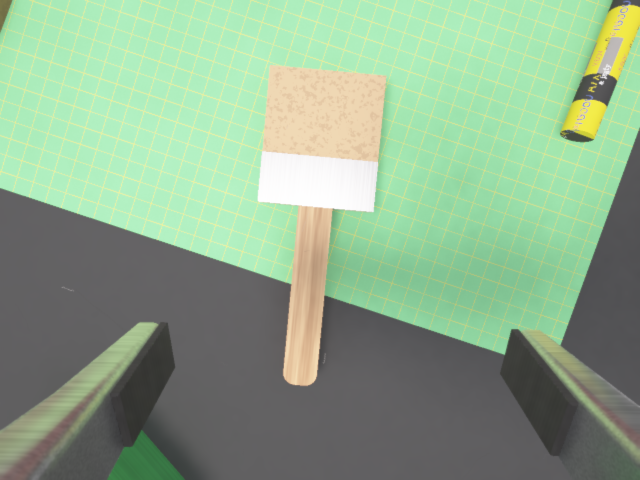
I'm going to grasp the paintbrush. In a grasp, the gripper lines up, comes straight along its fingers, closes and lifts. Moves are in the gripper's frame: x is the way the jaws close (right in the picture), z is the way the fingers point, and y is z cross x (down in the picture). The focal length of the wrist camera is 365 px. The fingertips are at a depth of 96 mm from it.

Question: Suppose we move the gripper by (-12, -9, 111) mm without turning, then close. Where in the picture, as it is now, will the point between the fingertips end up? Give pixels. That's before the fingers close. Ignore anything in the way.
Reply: (308, 197)

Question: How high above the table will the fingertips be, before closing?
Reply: 9 mm

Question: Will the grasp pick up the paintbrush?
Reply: Yes.

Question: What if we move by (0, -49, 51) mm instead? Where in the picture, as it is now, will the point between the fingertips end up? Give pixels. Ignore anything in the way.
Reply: (337, 134)

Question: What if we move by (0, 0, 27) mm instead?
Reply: (335, 294)

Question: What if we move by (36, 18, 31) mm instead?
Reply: (434, 334)

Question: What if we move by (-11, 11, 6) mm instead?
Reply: (296, 366)

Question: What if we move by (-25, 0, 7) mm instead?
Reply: (248, 330)

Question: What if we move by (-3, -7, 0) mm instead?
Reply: (326, 326)
